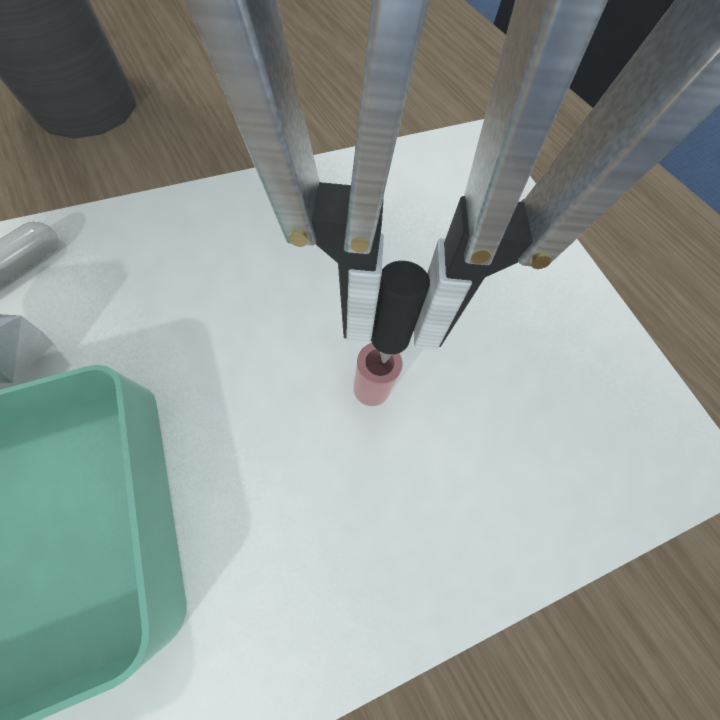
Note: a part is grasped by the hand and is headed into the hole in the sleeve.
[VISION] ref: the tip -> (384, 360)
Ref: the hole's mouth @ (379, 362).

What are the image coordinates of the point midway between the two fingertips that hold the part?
(392, 326)
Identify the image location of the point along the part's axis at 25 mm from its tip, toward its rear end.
(391, 332)
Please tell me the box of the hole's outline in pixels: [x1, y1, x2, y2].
[365, 348, 394, 375]
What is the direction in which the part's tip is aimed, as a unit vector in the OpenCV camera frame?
[-0.05, 0.46, 0.89]
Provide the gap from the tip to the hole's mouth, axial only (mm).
1.9
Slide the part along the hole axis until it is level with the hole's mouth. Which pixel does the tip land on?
(383, 362)
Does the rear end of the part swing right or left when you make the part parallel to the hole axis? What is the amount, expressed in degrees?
2° right
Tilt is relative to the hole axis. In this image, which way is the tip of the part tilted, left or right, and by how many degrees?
Right, 2 degrees
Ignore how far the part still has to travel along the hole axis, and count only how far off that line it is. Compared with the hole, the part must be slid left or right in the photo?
Left
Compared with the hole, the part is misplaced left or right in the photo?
Right
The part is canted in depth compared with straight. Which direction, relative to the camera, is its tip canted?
Toward the camera
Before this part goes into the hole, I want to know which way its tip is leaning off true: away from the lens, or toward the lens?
Toward the lens
